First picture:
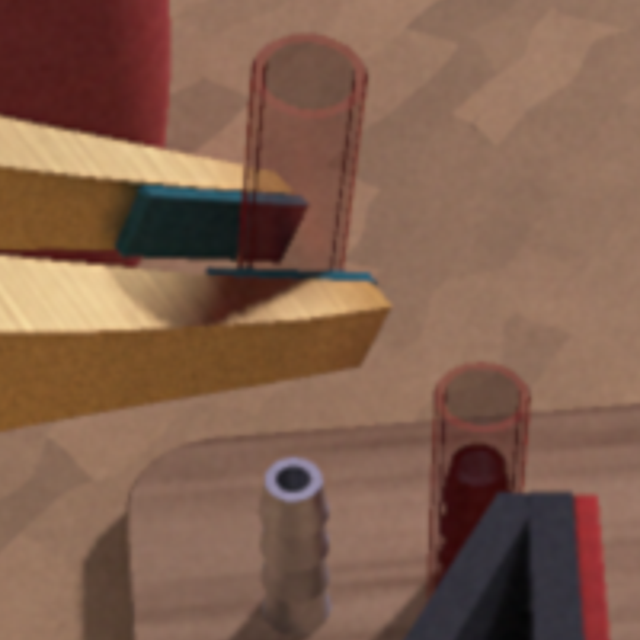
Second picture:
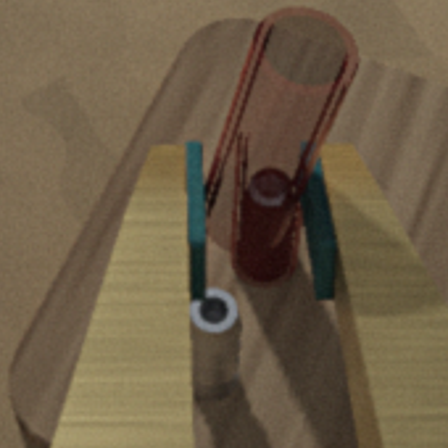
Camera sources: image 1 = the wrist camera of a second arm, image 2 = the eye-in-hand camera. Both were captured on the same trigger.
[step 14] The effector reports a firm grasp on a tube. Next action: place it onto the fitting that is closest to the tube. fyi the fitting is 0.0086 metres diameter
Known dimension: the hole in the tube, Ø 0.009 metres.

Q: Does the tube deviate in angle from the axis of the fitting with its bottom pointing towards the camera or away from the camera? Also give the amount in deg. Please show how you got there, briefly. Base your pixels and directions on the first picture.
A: If it were straight, the tube would be seen about 46° from end-on
It's seen about 38° from end-on
Its top leans 46 - 38 = 8° towards the camera, so its bottom points away from the camera
Answer: 8° away

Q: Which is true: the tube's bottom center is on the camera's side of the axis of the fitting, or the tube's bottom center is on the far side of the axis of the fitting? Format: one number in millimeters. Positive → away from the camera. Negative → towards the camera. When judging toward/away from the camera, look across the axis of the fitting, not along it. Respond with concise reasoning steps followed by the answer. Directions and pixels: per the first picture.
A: The first picture: bottom at [286, 305], fitting at [293, 479]
The second picture: bottom at [242, 215], fitting at [213, 310]
Let g be the gap along the axis, d the offset away from the first picture's camera, and s the offset to the right in the first picture
s ≈ -0.3 mm
In the first picture it looks 18.8 mm out along the axis: 0.66 g + 0.75 d = 18.8
In the second picture it looks 3.1 mm across the axis (right is positive): -0.91 d + 0.42 s = 3.1
Solving: g = 32.5 mm, d = -3.5 mm
Answer: -3.5
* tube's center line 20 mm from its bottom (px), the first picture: [298, 184]
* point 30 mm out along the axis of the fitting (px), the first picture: [288, 298]
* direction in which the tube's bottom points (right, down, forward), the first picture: [-0.13, 0.62, 0.77]
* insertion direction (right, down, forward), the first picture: [-0.04, 0.72, 0.70]
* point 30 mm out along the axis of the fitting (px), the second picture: [217, 210]
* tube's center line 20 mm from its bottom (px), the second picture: [274, 131]
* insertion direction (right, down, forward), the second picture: [0.01, 0.62, 0.79]
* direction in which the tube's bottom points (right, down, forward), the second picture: [-0.14, 0.62, 0.78]
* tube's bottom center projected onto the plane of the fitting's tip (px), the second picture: [234, 322]
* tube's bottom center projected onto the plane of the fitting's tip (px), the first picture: [291, 501]

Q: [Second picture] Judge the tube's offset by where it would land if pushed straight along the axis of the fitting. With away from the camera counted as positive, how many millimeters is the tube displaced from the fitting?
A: -1.7 mm

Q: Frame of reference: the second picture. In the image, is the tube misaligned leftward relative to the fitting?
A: No

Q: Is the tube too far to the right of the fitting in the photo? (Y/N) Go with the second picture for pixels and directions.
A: Y
